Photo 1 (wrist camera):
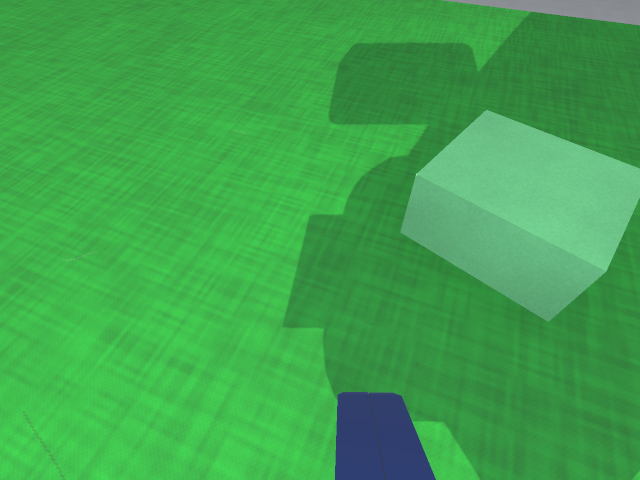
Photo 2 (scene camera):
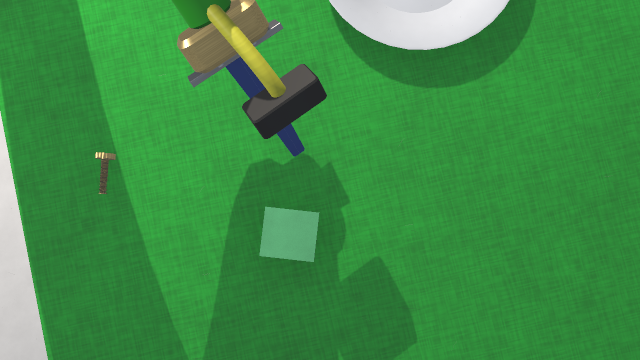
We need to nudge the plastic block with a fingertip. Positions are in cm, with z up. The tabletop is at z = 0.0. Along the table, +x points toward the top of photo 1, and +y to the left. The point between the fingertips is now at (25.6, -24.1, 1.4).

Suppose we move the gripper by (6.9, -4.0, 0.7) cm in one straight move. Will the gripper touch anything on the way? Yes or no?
Yes

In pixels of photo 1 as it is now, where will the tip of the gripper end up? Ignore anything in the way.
(474, 169)

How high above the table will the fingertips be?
2.2 cm

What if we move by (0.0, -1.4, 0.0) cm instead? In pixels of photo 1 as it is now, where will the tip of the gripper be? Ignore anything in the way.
(432, 400)

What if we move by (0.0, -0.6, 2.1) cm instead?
(418, 368)
